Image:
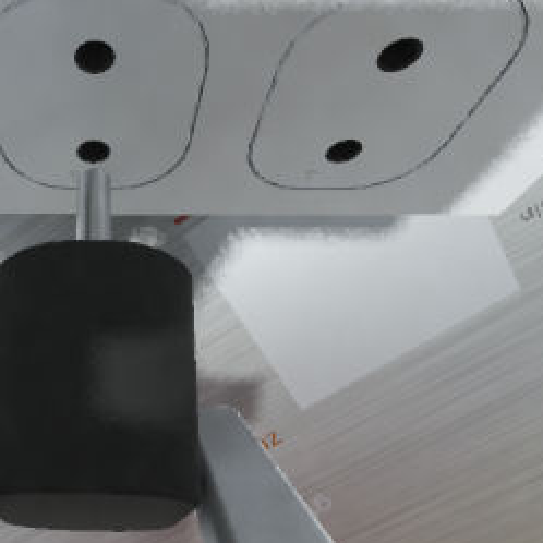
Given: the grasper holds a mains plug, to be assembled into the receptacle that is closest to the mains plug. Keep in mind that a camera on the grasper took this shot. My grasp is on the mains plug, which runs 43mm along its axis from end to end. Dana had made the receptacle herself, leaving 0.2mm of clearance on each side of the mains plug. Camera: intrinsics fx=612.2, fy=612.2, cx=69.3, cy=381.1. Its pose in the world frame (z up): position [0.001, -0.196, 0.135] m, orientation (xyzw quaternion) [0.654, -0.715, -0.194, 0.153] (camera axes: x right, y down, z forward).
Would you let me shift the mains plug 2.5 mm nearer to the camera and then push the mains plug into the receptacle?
Yes. It's already straight, so go ahead.
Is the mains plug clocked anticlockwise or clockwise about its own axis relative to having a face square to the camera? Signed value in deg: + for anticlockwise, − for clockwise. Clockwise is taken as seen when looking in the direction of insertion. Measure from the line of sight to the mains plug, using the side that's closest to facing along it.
0
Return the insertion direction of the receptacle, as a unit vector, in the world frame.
[0.67, -0.06, -0.74]
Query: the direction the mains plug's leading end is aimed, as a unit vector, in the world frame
[0.67, -0.07, -0.74]
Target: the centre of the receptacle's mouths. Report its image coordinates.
(94, 109)
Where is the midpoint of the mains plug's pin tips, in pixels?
(93, 218)
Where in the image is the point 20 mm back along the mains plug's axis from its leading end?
(91, 345)
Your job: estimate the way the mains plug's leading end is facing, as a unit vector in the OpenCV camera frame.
[0.03, -0.95, 0.32]
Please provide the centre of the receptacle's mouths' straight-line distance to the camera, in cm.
10.2 cm
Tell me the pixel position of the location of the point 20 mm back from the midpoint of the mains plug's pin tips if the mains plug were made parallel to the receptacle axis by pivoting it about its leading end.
(92, 345)
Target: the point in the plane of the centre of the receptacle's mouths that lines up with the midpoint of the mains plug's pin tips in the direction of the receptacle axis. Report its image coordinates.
(94, 121)
